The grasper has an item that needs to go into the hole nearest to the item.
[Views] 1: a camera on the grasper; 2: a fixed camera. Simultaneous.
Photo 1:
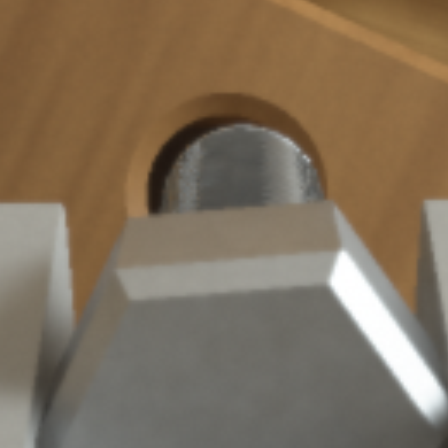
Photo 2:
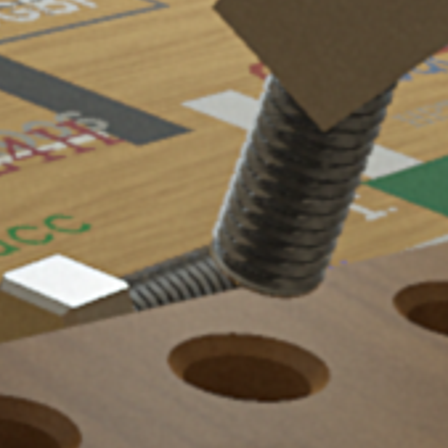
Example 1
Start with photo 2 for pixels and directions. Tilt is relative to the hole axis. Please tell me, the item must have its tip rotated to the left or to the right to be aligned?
To the right.
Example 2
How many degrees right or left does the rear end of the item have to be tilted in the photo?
11° left.
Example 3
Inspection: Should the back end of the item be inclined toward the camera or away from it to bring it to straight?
The back end should be inclined 12° away from the camera.
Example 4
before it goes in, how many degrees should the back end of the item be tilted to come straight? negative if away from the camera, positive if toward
-12°
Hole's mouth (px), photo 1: (227, 193)
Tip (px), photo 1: (243, 199)
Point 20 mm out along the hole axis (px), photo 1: (258, 193)
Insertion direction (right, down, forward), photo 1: [-0.12, 0.07, 0.99]
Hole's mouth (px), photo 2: (249, 366)
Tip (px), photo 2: (265, 264)
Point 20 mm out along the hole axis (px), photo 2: (271, 181)
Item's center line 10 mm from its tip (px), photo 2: (295, 182)
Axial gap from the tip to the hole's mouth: 11.4 mm
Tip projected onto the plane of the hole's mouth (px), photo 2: (252, 368)
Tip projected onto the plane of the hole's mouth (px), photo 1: (227, 199)
